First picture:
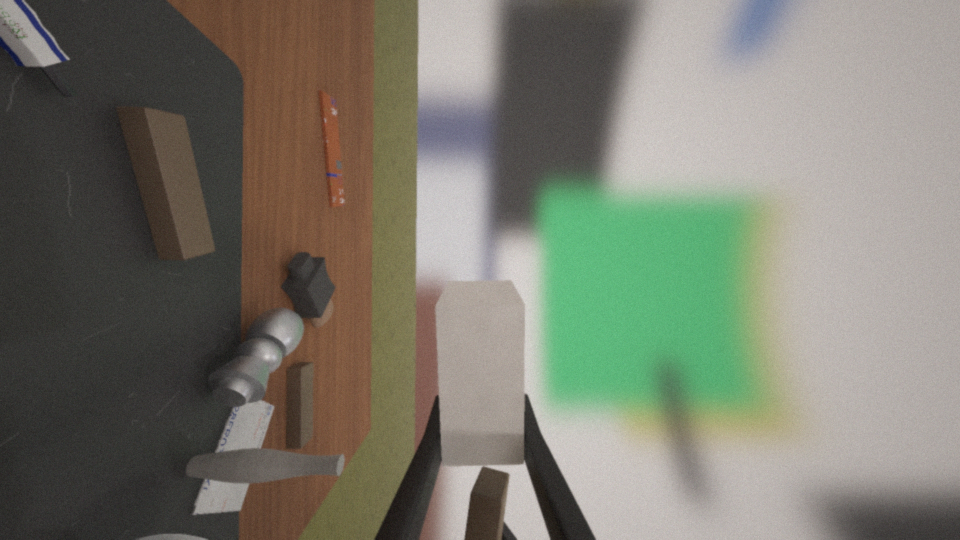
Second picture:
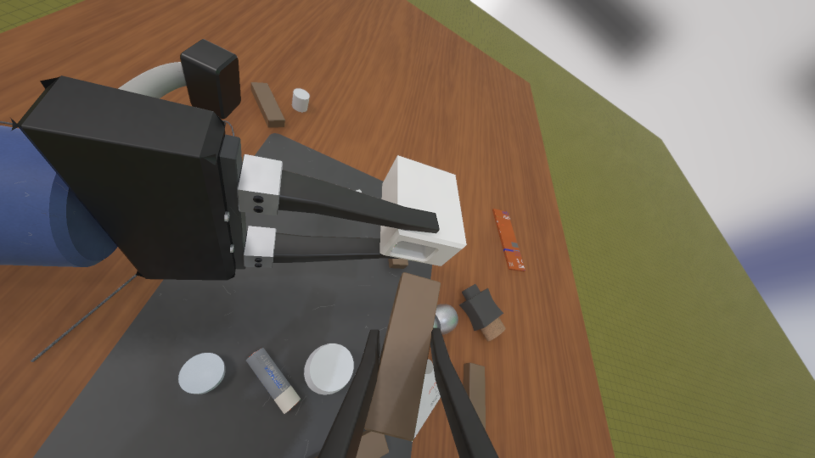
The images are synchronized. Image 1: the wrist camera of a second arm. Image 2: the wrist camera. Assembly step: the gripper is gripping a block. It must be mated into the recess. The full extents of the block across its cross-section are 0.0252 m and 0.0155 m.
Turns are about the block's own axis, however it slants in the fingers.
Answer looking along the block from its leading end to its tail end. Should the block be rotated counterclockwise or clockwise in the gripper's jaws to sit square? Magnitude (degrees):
9.5 degrees clockwise
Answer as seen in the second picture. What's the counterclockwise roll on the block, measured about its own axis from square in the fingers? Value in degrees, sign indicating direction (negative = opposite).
-9.5
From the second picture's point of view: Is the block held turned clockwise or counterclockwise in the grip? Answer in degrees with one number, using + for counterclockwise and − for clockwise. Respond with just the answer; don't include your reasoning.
-9.5
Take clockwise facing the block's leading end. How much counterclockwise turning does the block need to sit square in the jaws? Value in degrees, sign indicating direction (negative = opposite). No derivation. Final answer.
-9.5
